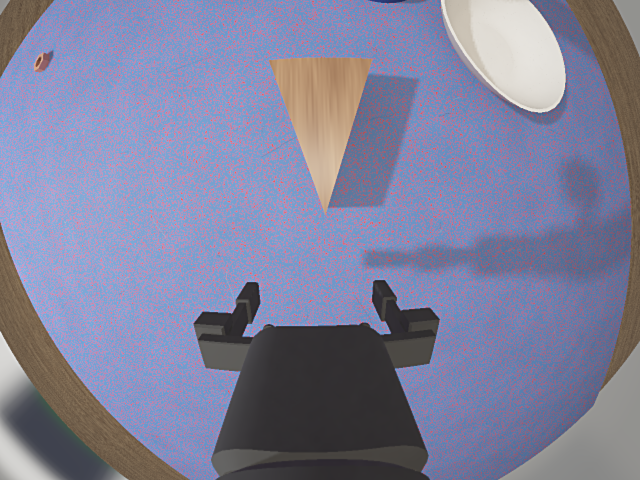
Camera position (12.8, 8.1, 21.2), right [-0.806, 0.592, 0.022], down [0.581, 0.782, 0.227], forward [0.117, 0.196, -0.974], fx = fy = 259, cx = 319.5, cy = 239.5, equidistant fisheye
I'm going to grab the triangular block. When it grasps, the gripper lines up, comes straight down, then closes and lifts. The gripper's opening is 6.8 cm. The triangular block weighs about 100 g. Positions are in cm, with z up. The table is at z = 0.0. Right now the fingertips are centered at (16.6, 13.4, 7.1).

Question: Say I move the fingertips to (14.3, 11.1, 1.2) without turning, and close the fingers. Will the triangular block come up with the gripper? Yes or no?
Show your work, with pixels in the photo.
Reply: Open fingertips: (278, 222) and (364, 221)
Their height above the table: 1.2 cm
Way in: clear.
Between the pads: nothing. They close 0.4 cm to the side of it.
Answer: No
